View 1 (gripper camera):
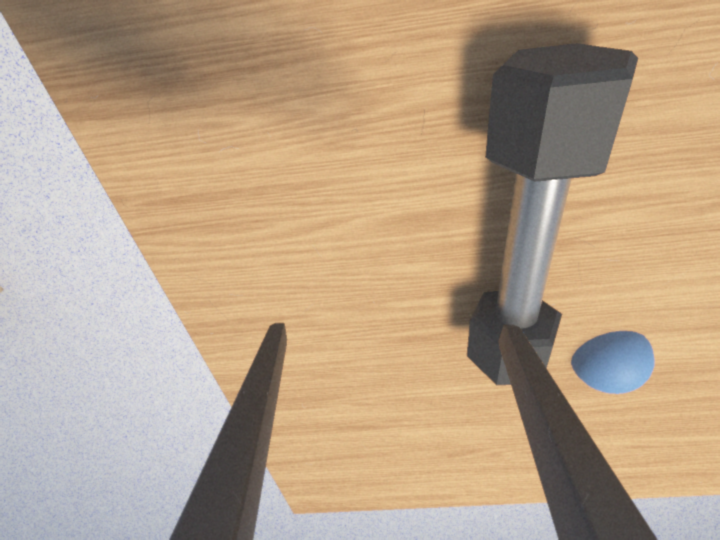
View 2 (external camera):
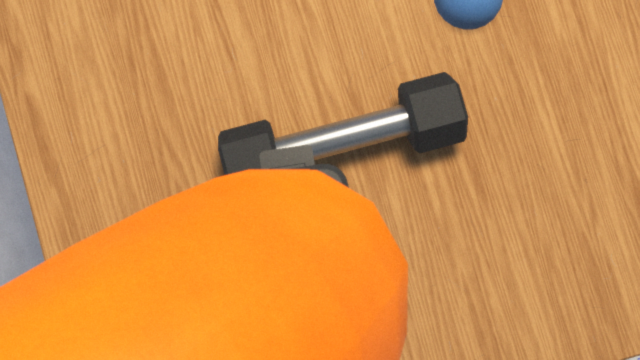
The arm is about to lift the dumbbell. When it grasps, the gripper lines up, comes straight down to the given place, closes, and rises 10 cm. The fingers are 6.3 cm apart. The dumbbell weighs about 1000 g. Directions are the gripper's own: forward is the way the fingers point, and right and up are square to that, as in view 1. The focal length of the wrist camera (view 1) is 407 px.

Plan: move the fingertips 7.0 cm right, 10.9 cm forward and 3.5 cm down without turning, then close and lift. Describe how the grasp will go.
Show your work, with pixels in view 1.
Open fingertips: [447, 226] and [560, 227]
Their height above the table: 0.8 cm
Way in: clear.
The fingers overlap it by 2.8 cm from their tips.
Width at the pads: 2.5 cm
Once gripped, the pads press on it about 5° from head-on.
Weight: about 1000 g
Center of mass: [529, 247], 0.2 cm horizontally from the middle of where it's gripped
The pads can hold that.
Answer: It's held firmly, and lifts cleanly.

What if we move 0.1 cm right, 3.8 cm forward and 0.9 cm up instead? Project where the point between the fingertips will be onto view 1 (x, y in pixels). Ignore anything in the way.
[392, 232]

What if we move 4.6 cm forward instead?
[386, 241]

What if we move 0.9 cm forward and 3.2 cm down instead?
[386, 374]

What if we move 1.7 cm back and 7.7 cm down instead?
[384, 502]

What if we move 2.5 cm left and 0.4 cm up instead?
[308, 322]

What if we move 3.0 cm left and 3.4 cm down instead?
[300, 398]

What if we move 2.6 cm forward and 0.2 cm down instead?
[388, 279]

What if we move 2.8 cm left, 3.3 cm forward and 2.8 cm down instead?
[314, 316]
